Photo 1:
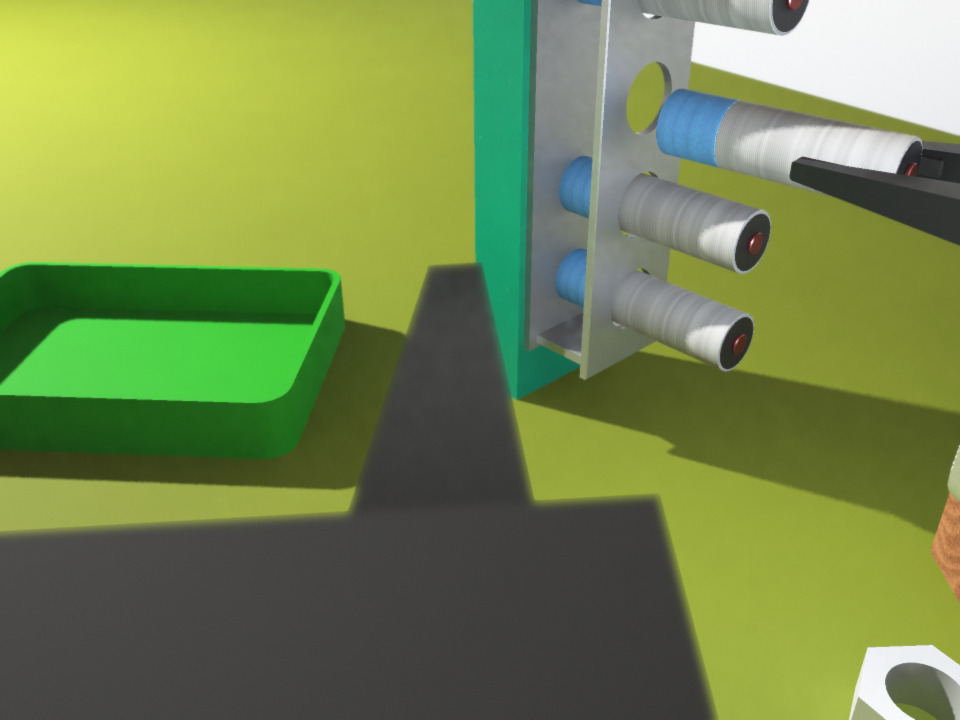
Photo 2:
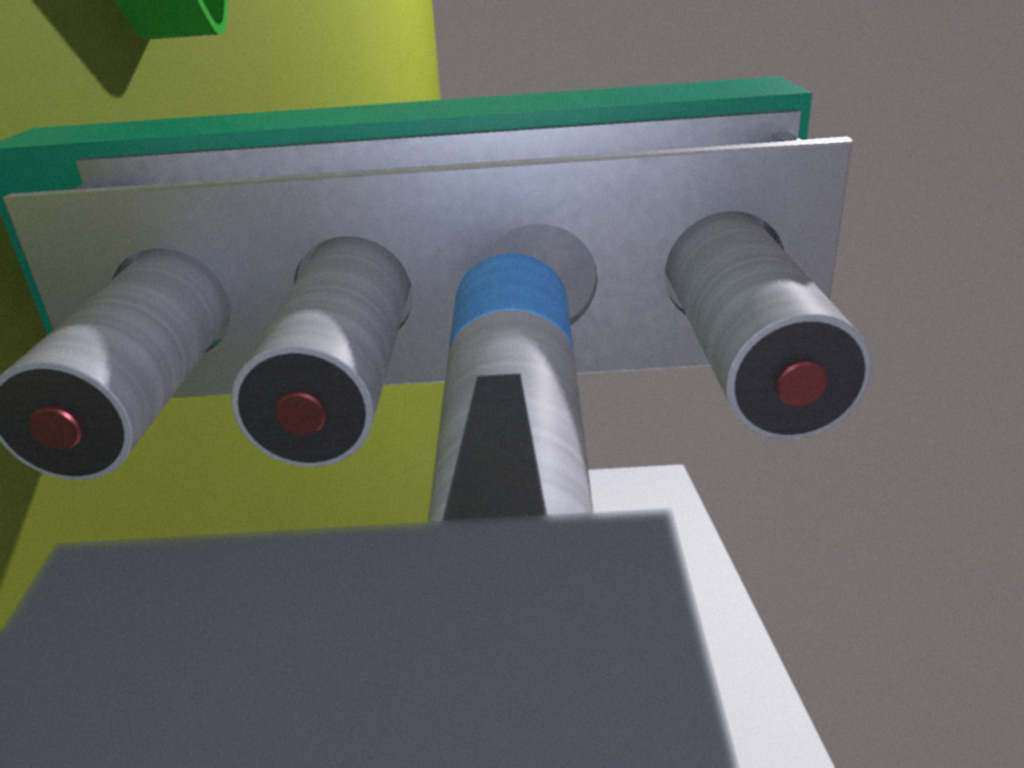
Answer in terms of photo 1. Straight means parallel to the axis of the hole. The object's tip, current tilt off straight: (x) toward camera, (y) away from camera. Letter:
x
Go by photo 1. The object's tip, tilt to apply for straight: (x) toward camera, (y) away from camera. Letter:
y
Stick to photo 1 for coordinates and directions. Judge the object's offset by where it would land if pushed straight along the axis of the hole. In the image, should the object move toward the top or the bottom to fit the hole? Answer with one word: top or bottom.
top
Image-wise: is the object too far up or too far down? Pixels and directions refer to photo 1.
Too far down
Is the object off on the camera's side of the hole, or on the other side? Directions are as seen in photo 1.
the other side
